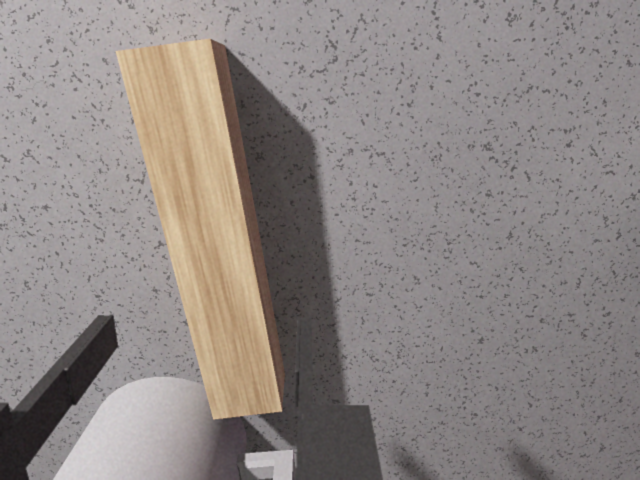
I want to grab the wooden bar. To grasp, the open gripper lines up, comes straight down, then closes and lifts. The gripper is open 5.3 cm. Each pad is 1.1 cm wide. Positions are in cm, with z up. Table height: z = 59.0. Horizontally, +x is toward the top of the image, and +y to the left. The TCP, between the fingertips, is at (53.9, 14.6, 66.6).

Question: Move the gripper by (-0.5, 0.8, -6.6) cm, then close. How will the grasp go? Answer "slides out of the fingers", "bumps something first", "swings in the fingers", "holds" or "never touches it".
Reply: holds

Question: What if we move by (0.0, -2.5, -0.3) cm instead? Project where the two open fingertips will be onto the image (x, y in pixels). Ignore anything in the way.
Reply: (202, 324) and (378, 326)

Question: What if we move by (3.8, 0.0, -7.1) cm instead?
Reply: (172, 158) and (299, 162)

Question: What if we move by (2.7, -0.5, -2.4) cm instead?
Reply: (149, 218) and (312, 222)

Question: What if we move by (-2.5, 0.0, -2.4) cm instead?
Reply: (155, 353) and (299, 354)

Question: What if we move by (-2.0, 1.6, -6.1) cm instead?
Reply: (144, 294) and (264, 296)
